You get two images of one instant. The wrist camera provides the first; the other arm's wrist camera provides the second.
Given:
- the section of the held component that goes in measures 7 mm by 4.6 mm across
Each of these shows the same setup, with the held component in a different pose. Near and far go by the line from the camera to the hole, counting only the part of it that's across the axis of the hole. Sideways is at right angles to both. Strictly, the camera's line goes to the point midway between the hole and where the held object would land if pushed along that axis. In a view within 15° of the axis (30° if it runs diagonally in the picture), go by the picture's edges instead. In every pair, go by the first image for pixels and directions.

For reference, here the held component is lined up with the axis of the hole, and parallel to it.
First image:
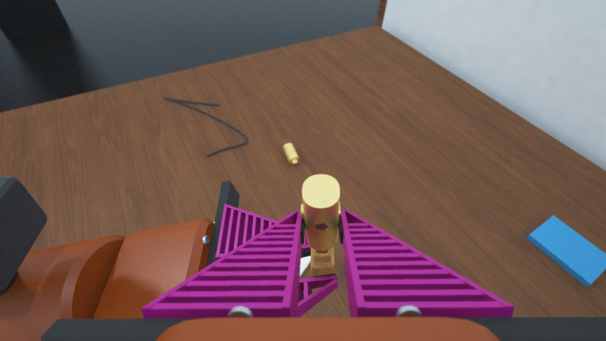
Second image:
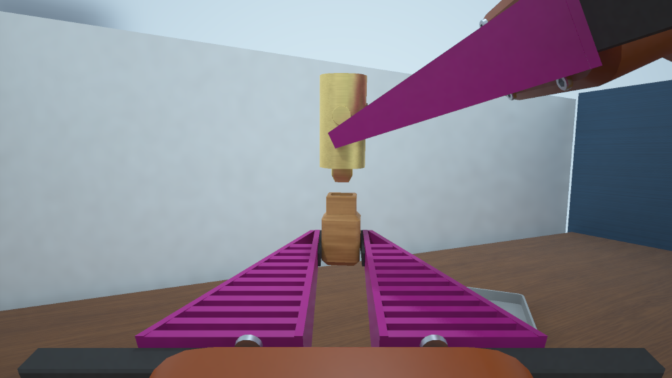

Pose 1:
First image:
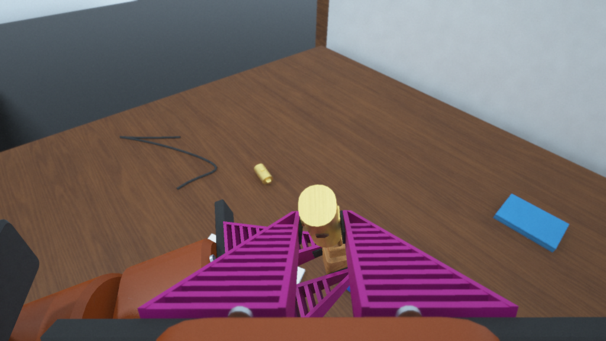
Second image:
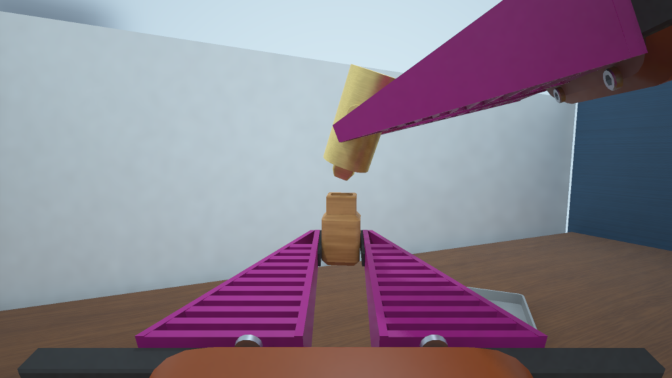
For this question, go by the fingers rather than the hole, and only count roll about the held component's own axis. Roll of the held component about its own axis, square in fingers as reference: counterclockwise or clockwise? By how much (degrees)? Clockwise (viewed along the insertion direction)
1° counterclockwise

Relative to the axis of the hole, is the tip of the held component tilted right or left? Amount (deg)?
5° right

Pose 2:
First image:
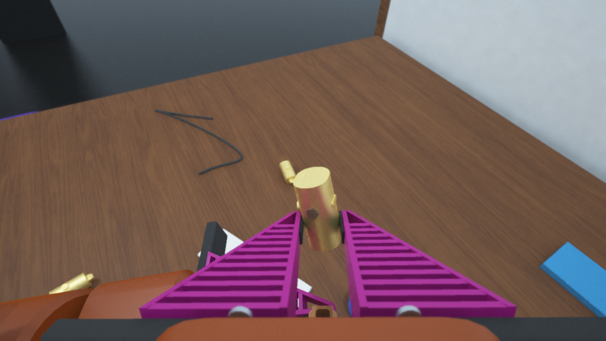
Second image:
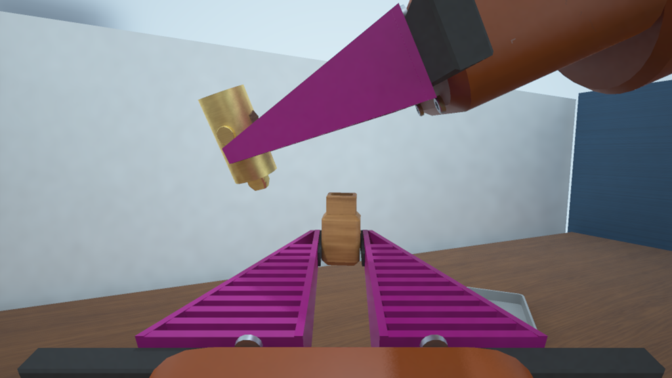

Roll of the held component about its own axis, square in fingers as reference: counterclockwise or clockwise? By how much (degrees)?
13° clockwise

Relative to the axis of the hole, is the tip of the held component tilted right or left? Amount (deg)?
11° right

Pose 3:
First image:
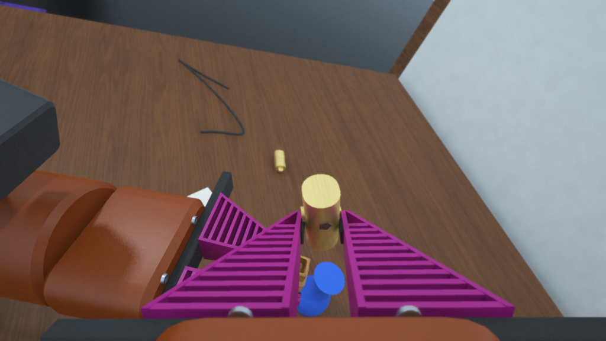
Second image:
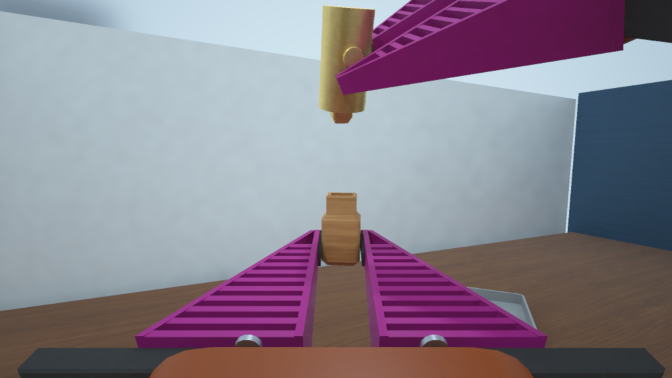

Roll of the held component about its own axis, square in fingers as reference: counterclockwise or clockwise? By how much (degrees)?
9° counterclockwise

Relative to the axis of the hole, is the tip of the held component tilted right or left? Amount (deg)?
16° right

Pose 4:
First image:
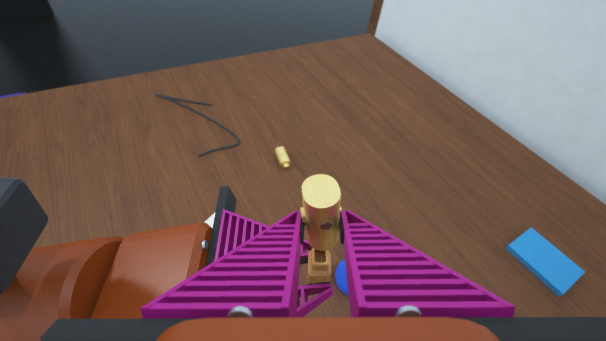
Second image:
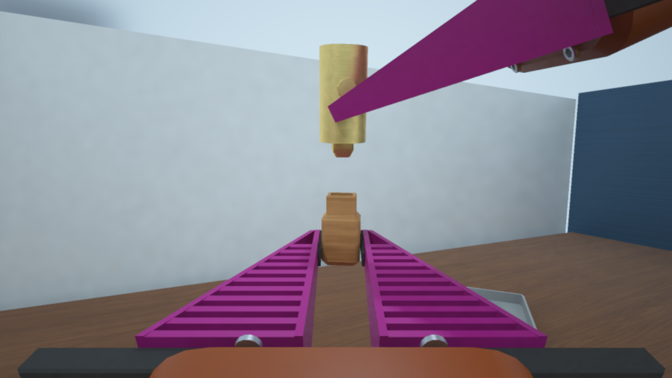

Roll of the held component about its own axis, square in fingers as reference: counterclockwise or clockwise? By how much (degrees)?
12° counterclockwise

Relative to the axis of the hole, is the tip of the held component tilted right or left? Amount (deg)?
4° right
